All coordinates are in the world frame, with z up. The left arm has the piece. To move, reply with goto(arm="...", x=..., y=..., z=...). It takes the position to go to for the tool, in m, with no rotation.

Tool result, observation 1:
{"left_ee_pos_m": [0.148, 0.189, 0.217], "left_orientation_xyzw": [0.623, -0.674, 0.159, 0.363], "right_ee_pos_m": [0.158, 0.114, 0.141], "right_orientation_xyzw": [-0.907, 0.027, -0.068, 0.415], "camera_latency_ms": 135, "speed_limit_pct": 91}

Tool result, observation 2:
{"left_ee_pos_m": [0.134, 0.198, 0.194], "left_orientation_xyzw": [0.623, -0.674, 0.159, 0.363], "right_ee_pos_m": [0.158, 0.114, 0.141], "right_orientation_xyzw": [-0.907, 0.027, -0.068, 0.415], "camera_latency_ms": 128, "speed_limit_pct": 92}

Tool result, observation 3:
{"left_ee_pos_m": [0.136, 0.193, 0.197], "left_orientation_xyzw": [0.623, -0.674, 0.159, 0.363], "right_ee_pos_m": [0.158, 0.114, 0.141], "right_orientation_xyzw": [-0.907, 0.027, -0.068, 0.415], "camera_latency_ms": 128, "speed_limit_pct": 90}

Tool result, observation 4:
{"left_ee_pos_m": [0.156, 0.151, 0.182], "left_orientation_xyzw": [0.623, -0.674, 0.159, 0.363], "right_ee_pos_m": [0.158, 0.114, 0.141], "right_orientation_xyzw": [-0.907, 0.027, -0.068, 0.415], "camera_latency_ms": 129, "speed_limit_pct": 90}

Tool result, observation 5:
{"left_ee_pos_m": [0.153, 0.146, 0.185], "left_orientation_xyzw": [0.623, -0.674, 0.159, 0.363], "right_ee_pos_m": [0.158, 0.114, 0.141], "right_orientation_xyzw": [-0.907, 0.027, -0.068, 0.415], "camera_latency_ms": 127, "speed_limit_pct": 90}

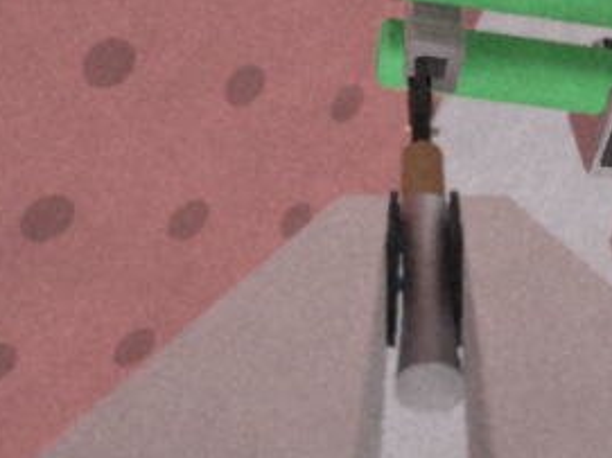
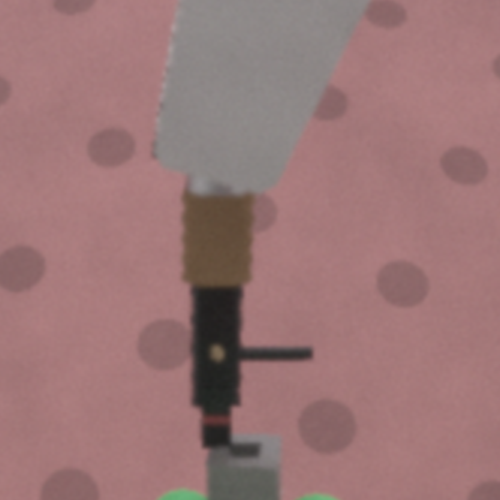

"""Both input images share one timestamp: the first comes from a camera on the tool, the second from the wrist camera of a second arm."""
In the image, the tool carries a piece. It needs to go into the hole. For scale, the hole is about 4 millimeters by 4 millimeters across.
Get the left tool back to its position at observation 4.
goto(arm="left", x=0.156, y=0.151, z=0.182)

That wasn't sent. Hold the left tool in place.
goto(arm="left", x=0.153, y=0.146, z=0.185)
